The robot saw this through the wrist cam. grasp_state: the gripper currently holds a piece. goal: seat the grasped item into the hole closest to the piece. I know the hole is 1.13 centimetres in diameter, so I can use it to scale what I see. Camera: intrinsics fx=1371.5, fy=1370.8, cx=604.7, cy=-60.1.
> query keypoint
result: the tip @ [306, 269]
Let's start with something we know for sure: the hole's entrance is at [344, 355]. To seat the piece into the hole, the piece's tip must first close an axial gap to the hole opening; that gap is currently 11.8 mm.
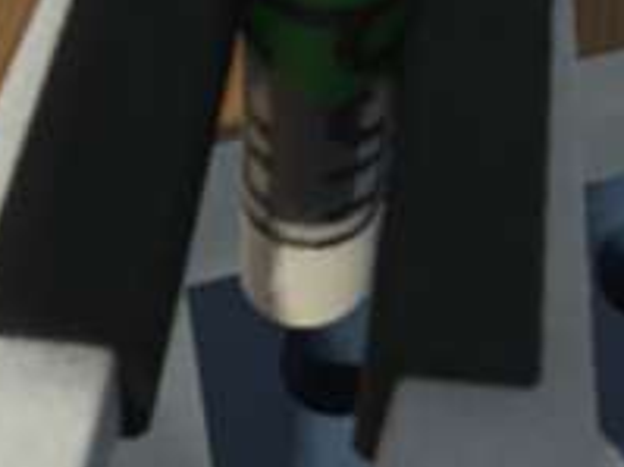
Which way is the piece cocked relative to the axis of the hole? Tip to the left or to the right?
left
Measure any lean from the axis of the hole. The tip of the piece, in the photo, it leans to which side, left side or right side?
left
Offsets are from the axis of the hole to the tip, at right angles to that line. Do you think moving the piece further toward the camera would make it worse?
No
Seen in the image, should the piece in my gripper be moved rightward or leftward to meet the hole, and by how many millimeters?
Rightward, 2 mm
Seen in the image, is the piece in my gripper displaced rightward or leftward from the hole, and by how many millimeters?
Leftward, 2 mm
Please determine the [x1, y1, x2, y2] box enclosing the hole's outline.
[278, 297, 408, 417]
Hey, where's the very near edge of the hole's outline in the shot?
[356, 415]
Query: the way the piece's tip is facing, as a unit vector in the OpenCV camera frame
[-0.19, 0.66, 0.72]
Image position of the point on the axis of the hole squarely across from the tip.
[332, 289]
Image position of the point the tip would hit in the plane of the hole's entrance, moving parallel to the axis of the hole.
[320, 335]
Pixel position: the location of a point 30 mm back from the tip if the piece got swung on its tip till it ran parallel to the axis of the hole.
[260, 42]
